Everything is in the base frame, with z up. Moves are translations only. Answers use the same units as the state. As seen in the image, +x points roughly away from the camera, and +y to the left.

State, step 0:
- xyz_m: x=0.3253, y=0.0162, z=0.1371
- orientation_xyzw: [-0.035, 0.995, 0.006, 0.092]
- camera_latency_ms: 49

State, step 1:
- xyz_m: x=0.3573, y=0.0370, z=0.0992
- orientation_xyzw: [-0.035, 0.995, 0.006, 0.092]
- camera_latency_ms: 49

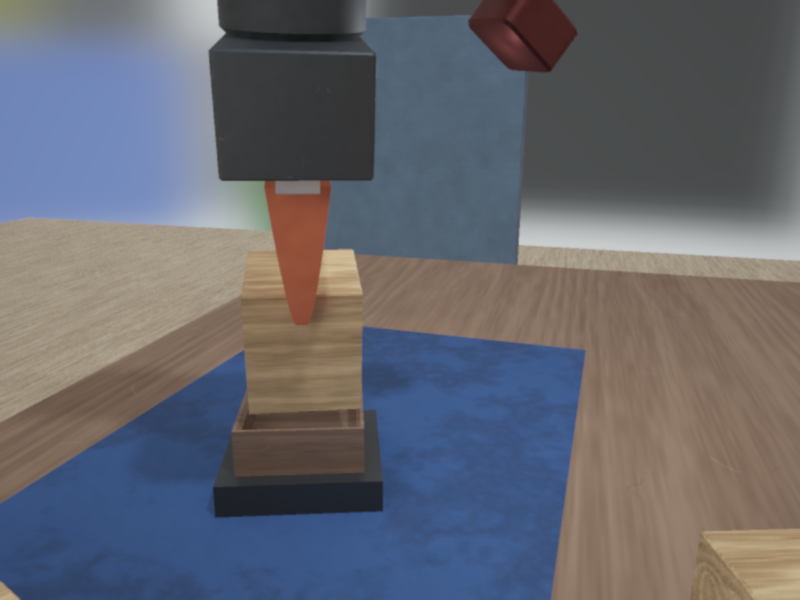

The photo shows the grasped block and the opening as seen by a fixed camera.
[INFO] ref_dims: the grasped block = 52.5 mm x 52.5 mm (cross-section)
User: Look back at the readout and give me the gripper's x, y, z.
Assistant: x=0.3573, y=0.0370, z=0.0992
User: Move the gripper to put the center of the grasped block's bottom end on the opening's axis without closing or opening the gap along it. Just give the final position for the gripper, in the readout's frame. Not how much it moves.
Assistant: x=0.3572, y=0.0385, z=0.0992
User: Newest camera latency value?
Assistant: 49 ms
